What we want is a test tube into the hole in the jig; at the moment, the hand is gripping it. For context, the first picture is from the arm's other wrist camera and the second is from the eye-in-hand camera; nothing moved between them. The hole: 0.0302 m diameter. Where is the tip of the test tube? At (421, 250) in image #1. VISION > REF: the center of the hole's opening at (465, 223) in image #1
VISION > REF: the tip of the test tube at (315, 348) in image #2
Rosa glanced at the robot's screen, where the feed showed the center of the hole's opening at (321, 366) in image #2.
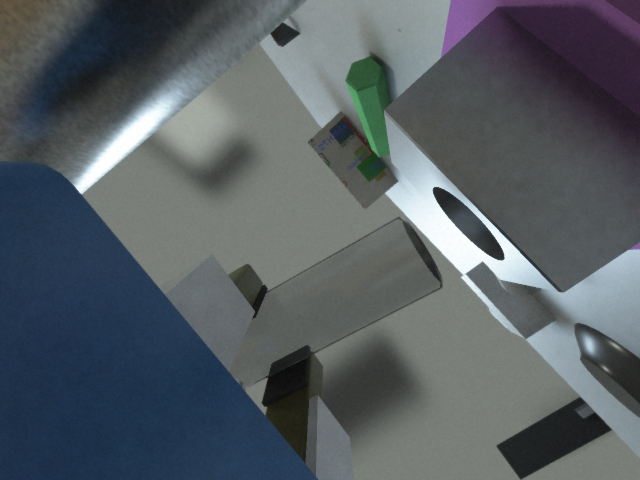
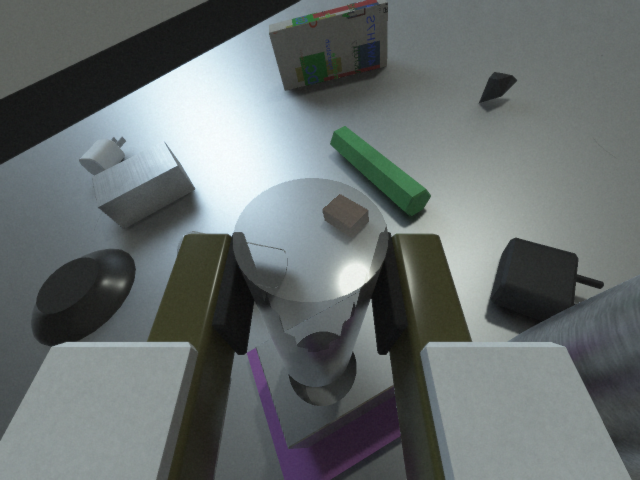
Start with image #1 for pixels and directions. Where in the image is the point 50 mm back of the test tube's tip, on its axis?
(296, 317)
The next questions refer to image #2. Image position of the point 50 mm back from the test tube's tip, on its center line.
(313, 294)
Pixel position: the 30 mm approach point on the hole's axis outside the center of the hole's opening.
(307, 347)
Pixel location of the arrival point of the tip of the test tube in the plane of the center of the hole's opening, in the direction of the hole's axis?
(322, 358)
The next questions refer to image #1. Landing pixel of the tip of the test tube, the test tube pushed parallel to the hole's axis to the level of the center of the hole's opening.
(460, 220)
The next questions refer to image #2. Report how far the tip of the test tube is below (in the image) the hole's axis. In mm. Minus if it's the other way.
-3.3
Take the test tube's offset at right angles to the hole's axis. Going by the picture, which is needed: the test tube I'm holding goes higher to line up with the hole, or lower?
lower
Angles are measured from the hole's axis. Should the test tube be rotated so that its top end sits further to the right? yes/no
no
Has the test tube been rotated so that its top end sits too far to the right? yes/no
yes
